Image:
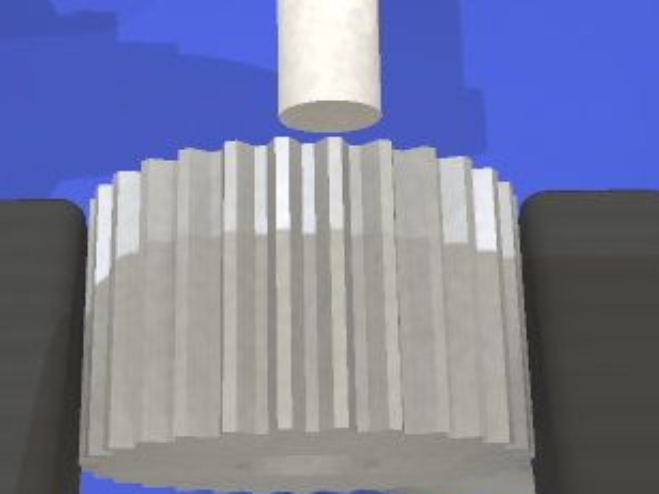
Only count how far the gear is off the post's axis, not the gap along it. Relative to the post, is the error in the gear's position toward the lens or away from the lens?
Toward the lens
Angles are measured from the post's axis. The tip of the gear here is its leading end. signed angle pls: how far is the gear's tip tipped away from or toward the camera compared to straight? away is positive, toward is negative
+3°
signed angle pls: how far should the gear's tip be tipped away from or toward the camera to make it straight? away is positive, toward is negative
-3°
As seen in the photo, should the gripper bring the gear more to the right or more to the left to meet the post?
It should bring it more to the right.
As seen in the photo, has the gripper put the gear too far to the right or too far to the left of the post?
It has put it too far to the left.
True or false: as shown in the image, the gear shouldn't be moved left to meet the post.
True
